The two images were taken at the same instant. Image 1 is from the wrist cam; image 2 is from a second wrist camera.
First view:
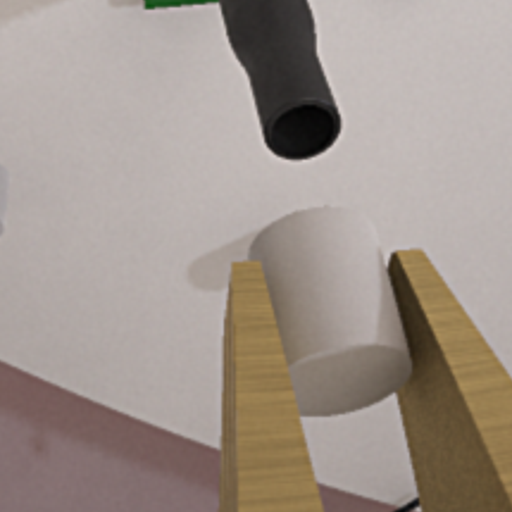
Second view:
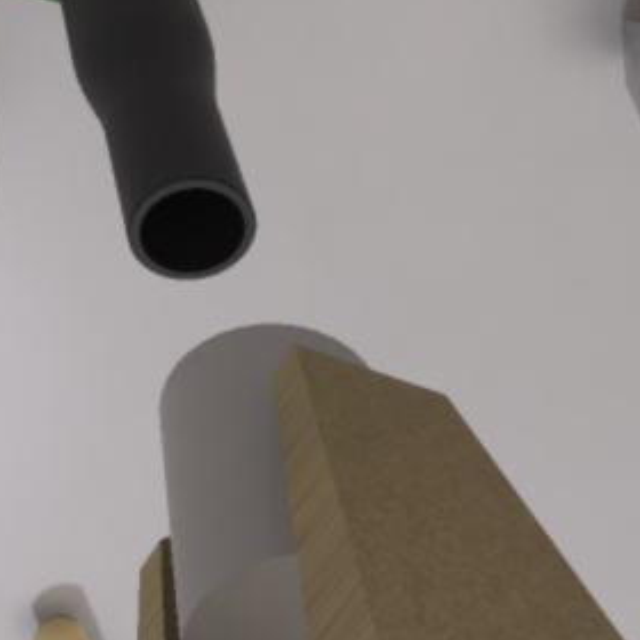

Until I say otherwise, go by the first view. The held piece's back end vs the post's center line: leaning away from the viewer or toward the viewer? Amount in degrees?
away, 6 degrees
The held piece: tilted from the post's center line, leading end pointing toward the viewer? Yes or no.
yes
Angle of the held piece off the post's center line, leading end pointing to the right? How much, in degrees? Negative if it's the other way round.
2
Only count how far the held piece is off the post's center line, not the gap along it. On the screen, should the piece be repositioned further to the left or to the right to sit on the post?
It should be repositioned further to the right.
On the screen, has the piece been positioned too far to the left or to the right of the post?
It has been positioned too far to the left.
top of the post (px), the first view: (303, 130)
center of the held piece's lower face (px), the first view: (312, 247)
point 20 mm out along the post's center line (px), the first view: (327, 209)
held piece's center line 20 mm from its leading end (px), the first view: (336, 361)
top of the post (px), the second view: (192, 231)
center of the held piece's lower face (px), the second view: (270, 410)
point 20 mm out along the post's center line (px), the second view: (232, 374)
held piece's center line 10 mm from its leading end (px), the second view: (287, 503)
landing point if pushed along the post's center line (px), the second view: (207, 203)
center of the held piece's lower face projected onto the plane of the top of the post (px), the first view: (281, 132)
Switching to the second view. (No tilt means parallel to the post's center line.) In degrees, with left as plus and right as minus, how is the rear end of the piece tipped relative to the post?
+5°
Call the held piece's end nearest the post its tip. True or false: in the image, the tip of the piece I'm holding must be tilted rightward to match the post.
False
